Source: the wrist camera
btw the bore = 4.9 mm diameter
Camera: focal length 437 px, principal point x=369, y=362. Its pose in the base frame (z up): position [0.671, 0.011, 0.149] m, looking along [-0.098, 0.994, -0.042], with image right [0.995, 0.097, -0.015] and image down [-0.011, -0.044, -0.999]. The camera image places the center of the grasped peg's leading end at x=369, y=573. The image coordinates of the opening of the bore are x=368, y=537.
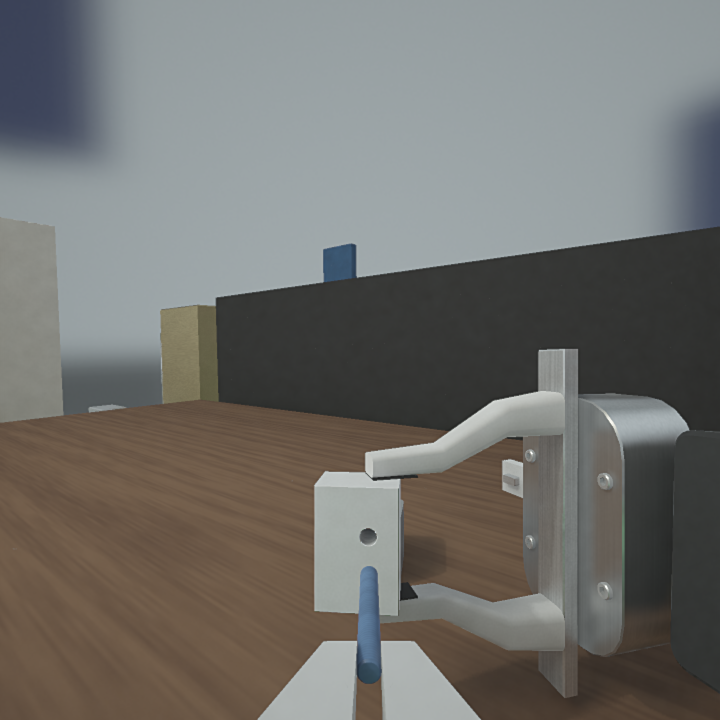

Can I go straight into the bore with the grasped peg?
No. Swing the grasped peg's tail end 5 degrees to the left, pivoting on its tip. Move the grasped peg 2.4 mm to the left and 3.2 mm nearer to the camera. Then slide it straight in.
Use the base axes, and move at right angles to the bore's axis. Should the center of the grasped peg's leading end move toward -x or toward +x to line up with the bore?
-x
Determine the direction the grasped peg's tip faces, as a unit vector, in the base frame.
[-0.10, 0.99, -0.04]
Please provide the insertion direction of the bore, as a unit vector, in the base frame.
[0.00, 1.00, -0.04]
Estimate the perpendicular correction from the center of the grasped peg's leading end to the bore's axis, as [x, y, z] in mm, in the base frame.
[-1.6, 0.1, 3.6]
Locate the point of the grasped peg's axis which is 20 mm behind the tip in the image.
x=369, y=620
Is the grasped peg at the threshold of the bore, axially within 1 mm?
No
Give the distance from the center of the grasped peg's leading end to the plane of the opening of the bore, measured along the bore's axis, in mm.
14.2
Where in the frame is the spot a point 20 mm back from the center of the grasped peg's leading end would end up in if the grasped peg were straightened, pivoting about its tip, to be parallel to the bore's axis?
x=359, y=620
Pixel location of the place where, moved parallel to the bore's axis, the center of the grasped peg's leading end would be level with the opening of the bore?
x=373, y=550
